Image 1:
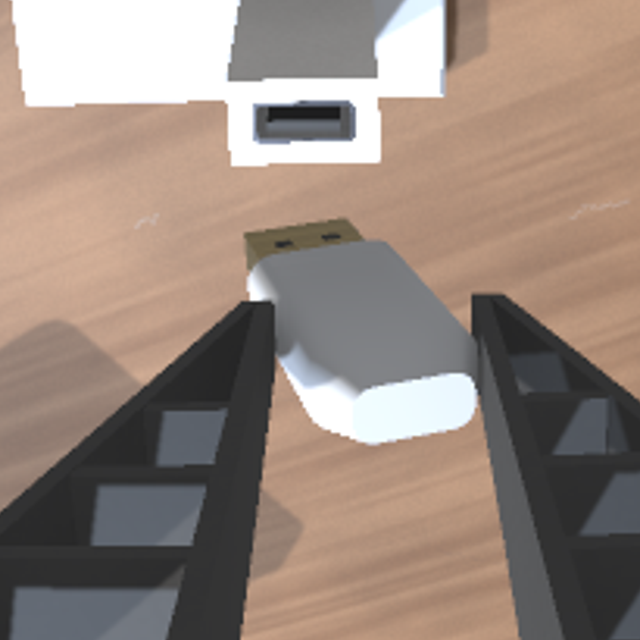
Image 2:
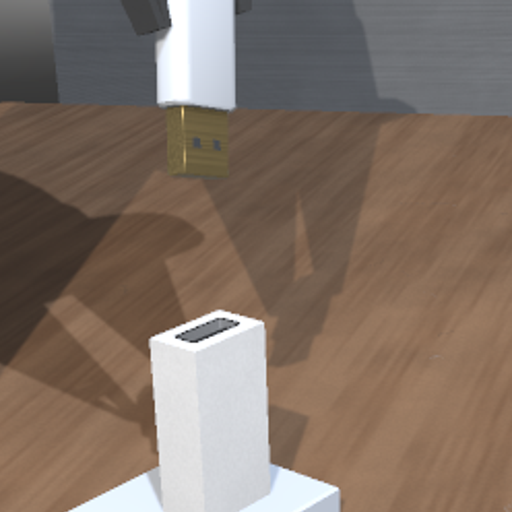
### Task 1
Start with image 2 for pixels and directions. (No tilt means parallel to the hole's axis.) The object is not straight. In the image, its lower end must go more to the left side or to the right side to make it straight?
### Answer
right
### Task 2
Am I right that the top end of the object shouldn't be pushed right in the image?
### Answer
Yes
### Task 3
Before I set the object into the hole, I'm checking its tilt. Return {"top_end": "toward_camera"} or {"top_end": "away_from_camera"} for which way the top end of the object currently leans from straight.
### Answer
{"top_end": "away_from_camera"}
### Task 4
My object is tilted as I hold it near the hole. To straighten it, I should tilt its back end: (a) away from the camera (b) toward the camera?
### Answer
b
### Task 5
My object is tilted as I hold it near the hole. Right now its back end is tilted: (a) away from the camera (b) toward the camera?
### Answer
a
